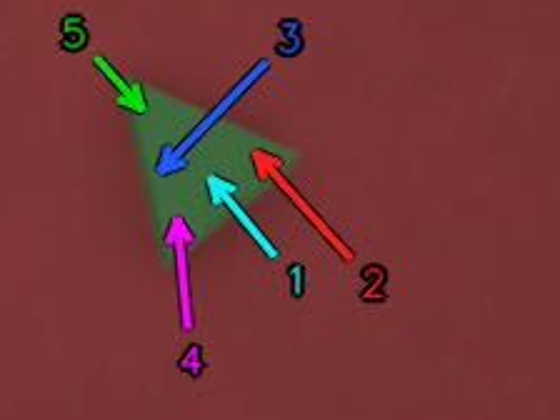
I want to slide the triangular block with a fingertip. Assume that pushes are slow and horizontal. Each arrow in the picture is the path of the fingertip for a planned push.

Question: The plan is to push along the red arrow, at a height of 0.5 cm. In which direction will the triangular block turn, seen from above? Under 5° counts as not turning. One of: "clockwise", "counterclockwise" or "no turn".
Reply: counterclockwise
